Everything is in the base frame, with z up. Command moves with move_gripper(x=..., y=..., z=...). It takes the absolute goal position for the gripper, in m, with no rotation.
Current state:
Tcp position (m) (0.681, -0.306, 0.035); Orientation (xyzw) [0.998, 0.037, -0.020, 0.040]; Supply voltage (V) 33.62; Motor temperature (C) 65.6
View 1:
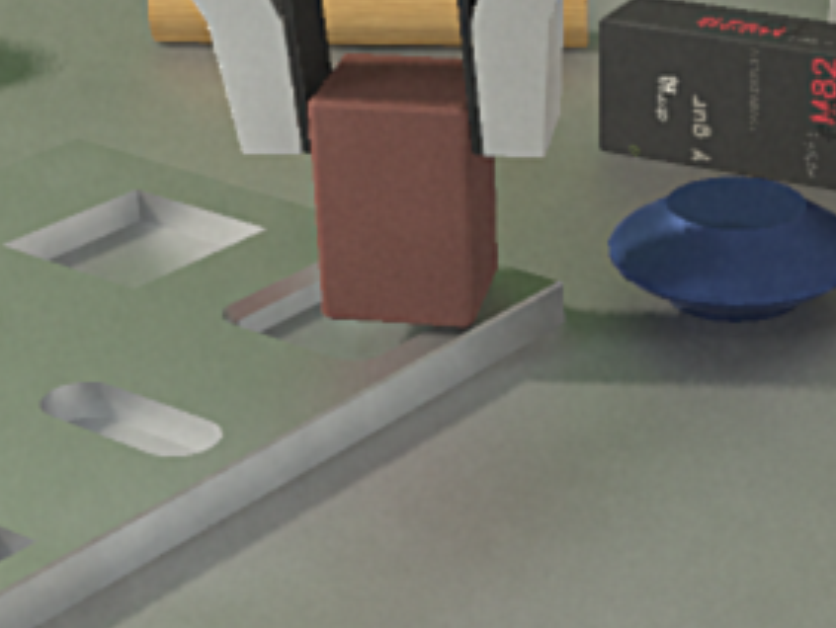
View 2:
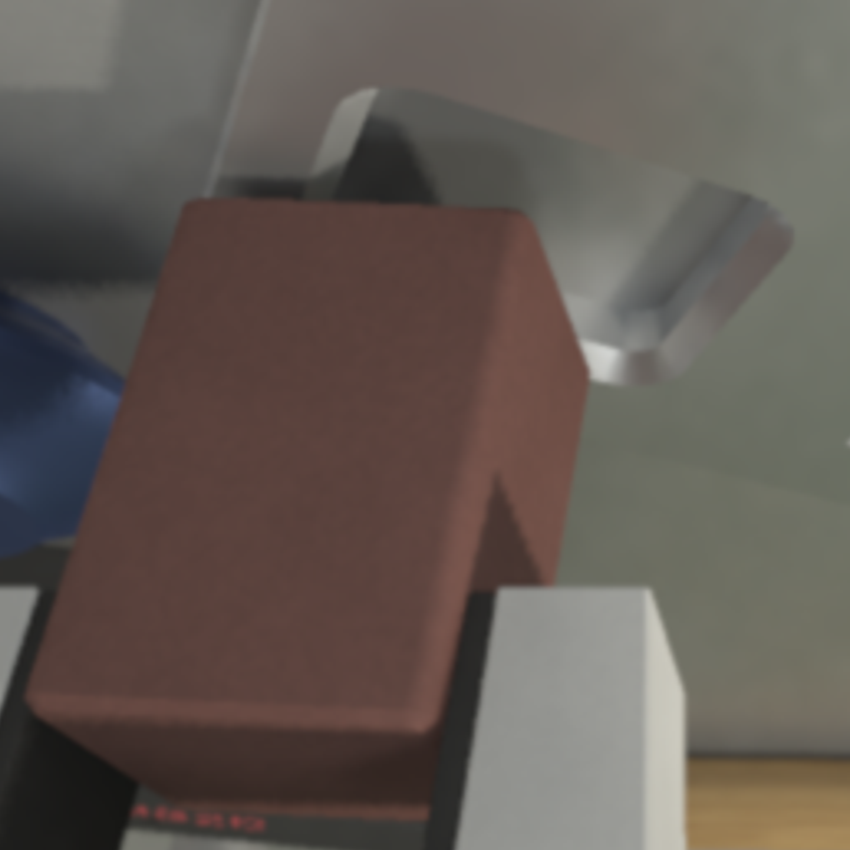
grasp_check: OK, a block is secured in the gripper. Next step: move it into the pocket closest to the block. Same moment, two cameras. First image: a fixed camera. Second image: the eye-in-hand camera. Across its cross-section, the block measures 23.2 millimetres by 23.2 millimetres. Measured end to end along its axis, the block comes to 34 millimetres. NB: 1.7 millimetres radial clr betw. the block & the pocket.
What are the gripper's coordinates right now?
(0.681, -0.306, 0.035)
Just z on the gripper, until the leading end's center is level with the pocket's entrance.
move_gripper(x=0.681, y=-0.306, z=0.034)
